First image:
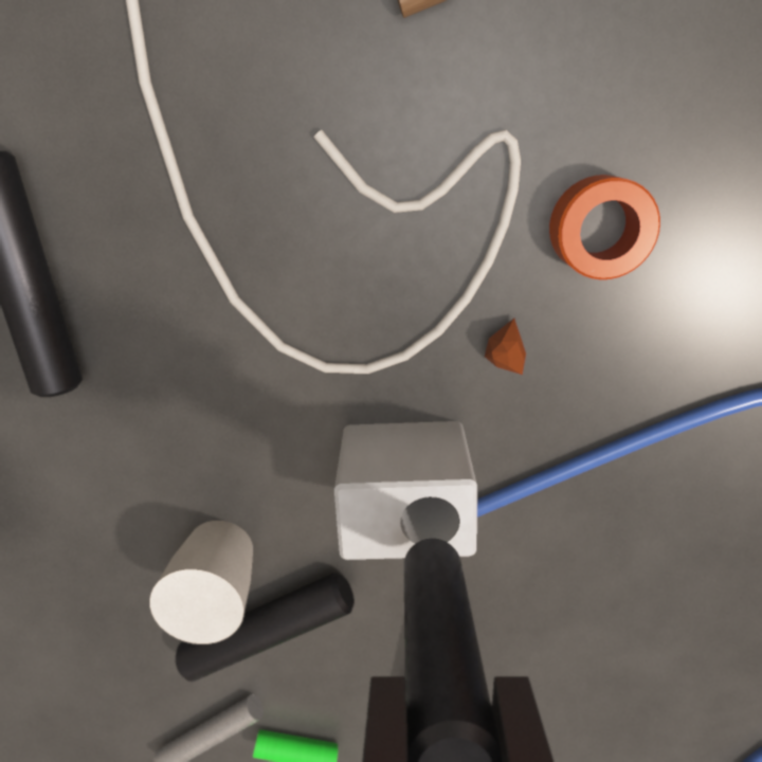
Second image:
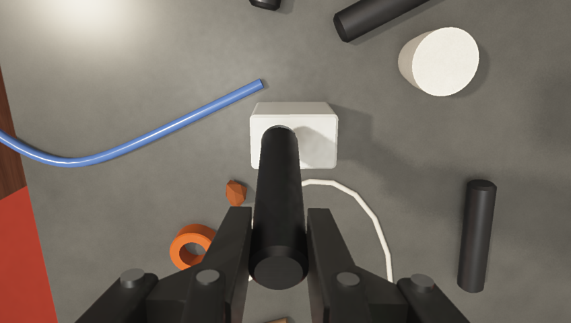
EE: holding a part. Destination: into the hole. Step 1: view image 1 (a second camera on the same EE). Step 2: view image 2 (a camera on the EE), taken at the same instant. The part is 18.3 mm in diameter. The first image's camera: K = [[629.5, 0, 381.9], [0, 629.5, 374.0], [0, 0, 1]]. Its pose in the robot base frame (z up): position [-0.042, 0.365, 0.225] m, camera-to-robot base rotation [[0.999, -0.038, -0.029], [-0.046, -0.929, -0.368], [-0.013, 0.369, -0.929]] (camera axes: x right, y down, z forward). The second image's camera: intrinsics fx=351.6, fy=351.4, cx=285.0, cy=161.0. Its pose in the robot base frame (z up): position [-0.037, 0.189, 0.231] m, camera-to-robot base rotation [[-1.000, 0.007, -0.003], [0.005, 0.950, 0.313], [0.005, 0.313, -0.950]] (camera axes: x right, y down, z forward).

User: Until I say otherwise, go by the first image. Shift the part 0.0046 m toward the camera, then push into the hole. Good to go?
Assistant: Not yet. Tilt the part's tail end 12° away from the camera, pivoting on its leading end. Then make that move, and push it straight in.
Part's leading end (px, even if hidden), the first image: (432, 562)
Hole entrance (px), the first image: (430, 522)
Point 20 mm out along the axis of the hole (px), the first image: (434, 560)
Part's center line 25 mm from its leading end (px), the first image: (436, 603)
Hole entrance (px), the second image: (279, 143)
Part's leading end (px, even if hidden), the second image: (279, 142)
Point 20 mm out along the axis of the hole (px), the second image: (278, 153)
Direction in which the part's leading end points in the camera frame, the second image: [-0.01, -0.50, 0.86]
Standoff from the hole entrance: 0.0152 m
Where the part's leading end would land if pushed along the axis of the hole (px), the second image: (280, 134)
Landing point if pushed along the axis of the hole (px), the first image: (429, 533)

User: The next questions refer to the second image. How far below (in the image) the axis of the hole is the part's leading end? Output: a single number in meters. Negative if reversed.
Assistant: -0.0046
